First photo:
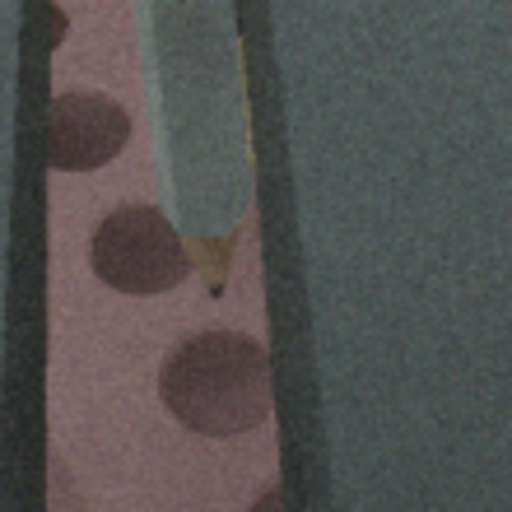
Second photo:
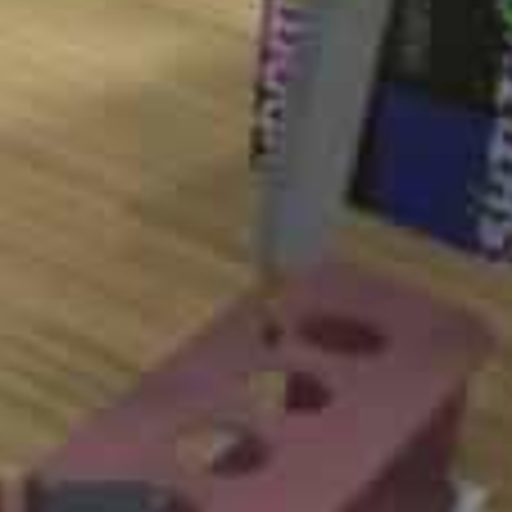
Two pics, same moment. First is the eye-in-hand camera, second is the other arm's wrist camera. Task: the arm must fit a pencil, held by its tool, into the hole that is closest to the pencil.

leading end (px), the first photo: (217, 297)
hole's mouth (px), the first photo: (221, 377)
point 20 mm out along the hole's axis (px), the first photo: (218, 241)
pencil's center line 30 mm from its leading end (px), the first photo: (193, 86)
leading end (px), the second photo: (269, 346)
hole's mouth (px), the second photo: (284, 385)
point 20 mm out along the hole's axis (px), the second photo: (308, 248)
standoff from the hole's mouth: 6.9 mm
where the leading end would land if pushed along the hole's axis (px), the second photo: (260, 392)
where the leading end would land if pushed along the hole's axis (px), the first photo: (217, 342)

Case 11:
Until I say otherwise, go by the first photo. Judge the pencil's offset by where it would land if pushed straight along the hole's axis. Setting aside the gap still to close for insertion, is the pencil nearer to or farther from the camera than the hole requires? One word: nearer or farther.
farther

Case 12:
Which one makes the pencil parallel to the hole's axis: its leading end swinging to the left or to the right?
left

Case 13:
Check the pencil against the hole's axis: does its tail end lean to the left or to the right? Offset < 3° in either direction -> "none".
left

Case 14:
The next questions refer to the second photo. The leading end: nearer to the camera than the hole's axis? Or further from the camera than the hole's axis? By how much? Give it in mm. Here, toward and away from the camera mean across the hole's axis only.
nearer, 2.9 mm
